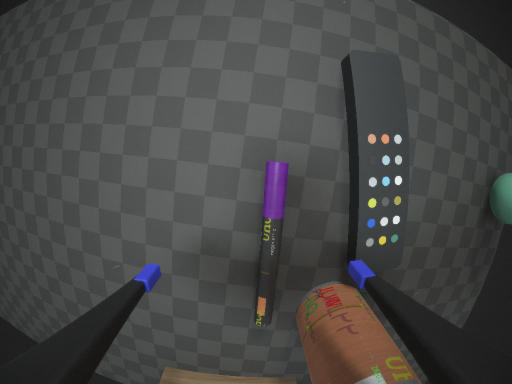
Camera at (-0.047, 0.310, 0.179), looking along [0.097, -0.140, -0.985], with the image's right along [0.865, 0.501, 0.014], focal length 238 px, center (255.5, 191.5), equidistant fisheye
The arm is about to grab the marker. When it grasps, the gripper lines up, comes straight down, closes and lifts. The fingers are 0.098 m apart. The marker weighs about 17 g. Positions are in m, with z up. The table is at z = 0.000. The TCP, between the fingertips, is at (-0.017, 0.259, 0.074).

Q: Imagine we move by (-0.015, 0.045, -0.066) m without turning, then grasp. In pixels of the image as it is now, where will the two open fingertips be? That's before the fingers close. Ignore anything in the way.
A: (199, 169) and (332, 167)

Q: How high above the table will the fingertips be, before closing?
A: 0.008 m

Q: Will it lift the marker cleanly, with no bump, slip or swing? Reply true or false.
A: true
